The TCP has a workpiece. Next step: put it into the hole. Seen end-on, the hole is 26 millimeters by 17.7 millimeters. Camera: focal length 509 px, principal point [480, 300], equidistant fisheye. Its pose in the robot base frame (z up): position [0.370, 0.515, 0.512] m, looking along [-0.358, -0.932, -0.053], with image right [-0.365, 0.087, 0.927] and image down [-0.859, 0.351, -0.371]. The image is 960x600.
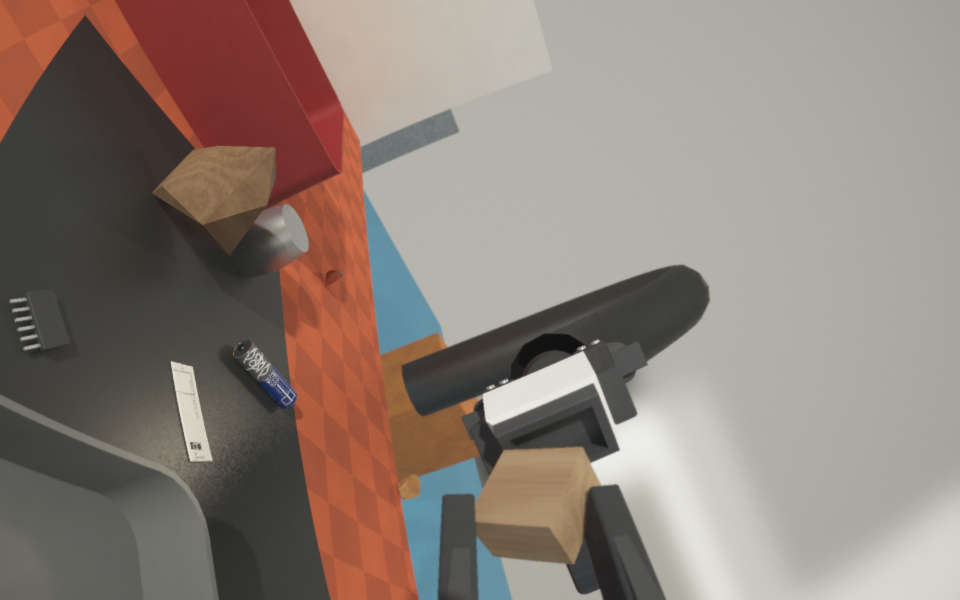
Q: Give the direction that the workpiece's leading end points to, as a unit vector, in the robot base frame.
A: [0.04, -0.84, 0.54]
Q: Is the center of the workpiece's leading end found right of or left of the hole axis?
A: Left
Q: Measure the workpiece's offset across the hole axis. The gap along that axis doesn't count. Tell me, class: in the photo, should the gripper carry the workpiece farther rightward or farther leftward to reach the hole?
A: It should carry it farther rightward.
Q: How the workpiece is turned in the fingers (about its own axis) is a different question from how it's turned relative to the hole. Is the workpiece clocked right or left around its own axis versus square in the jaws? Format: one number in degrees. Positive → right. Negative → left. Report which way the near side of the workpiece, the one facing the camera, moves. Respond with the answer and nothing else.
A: -29
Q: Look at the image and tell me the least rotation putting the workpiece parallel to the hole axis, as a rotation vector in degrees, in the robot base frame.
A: [31, 0, -2]
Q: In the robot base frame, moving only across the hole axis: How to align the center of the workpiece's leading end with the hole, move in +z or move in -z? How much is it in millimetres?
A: +z, 4.1 mm
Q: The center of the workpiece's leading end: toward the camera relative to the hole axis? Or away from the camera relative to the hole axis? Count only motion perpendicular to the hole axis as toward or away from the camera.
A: Away
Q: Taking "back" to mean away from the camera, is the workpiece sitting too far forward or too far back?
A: too far back
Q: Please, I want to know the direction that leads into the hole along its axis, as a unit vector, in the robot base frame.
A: [0.00, -1.00, 0.03]
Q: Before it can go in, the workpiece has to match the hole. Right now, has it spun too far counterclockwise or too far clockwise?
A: counterclockwise
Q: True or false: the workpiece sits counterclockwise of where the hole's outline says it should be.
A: True.
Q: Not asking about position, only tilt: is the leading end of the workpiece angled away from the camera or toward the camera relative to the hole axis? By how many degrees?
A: Toward, 5°
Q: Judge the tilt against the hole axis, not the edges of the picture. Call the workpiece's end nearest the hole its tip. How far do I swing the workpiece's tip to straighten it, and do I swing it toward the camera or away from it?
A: 5°, away from the camera
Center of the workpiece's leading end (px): [552, 468]
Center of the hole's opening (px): [560, 445]
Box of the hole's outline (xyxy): [509, 406, 608, 480]
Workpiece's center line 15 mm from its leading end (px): [534, 509]
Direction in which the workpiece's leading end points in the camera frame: [0.42, -0.53, 0.74]
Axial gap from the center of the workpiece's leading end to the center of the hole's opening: 8.4 mm
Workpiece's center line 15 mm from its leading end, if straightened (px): [562, 504]
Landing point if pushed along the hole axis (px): [547, 450]
